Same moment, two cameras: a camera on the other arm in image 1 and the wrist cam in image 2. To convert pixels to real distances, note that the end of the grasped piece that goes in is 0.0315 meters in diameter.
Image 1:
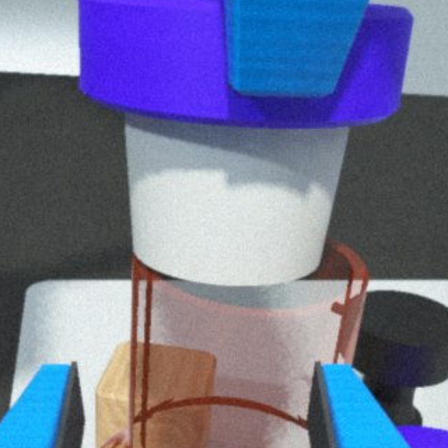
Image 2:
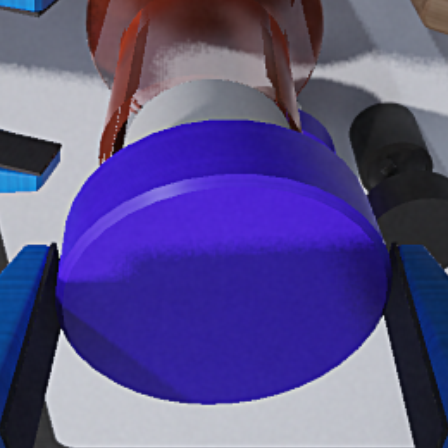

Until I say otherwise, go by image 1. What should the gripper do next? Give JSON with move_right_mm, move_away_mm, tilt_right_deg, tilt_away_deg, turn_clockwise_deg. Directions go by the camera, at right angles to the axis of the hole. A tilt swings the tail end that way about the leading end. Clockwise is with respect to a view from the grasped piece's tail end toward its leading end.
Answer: {"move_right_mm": 3.8, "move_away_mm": -0.3, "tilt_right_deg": 1, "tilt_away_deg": -4, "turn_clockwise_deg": 0}
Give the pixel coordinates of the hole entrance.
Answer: (250, 259)
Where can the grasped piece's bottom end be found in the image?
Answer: (226, 249)
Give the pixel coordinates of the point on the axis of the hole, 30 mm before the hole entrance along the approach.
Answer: (273, 55)
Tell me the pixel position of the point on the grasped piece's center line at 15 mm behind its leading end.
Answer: (233, 152)
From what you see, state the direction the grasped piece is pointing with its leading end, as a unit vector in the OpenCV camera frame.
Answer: [-0.05, 0.90, 0.43]
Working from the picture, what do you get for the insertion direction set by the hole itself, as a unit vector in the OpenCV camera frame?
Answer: [-0.07, 0.87, 0.49]
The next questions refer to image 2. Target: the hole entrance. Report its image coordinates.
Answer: (202, 166)
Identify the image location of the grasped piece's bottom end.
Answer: (209, 153)
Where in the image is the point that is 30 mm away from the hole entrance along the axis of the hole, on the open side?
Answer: (199, 294)
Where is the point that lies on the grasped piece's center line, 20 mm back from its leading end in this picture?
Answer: (218, 232)
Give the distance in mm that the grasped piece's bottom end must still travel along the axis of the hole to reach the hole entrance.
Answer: 1.1 mm
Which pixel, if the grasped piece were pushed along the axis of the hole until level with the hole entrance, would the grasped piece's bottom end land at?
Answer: (209, 149)
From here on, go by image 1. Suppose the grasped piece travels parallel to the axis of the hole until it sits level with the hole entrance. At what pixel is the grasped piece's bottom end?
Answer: (226, 256)
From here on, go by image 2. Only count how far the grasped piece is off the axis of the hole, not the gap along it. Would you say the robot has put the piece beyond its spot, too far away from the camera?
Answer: No
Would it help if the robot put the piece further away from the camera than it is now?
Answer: Yes
